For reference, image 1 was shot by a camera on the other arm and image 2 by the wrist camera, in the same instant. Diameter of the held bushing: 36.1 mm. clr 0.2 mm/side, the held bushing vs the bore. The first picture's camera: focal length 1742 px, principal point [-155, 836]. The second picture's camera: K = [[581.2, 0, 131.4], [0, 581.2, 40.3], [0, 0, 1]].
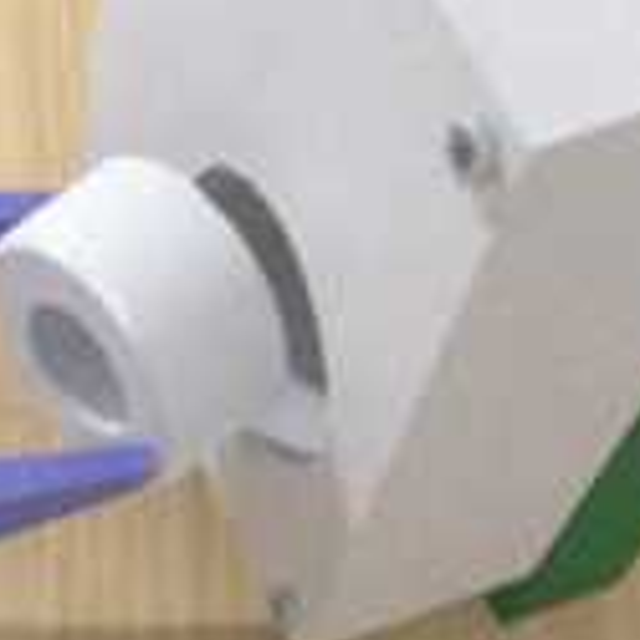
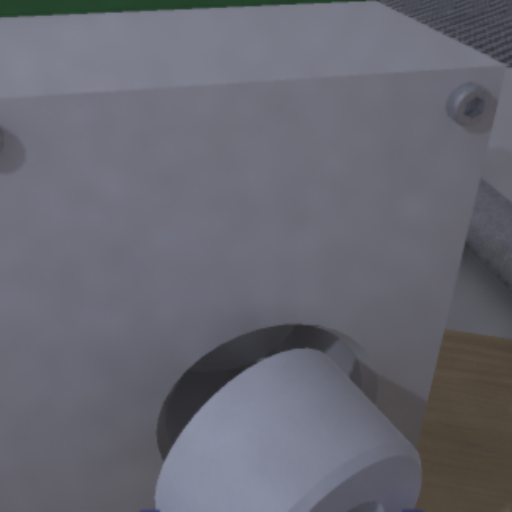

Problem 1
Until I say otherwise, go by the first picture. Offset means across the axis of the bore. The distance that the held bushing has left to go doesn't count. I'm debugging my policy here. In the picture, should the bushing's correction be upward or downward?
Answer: Downward
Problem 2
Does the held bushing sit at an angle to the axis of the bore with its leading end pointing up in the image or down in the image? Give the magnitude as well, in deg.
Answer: Up, 16°
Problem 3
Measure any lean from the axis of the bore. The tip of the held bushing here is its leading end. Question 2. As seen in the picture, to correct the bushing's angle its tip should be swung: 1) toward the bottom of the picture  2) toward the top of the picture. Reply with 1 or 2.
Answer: 1
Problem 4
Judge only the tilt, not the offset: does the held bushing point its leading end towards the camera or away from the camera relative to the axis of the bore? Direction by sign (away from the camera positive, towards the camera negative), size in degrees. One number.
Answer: 8
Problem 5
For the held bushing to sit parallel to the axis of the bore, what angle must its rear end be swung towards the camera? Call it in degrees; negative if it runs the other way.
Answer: -8
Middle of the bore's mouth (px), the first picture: [250, 330]
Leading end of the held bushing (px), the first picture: [184, 290]
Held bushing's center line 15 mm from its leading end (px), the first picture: [91, 358]
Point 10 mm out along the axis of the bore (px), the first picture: [176, 355]
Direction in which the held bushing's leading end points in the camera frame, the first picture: [0.78, -0.60, 0.15]
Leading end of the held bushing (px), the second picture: [253, 441]
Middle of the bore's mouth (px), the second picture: [269, 414]
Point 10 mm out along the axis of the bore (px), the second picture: [293, 473]
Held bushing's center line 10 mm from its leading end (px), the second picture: [296, 503]
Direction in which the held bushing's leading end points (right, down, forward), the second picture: [-0.46, -0.33, 0.83]
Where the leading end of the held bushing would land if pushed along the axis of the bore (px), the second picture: [239, 402]
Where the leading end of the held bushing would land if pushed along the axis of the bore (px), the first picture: [235, 273]
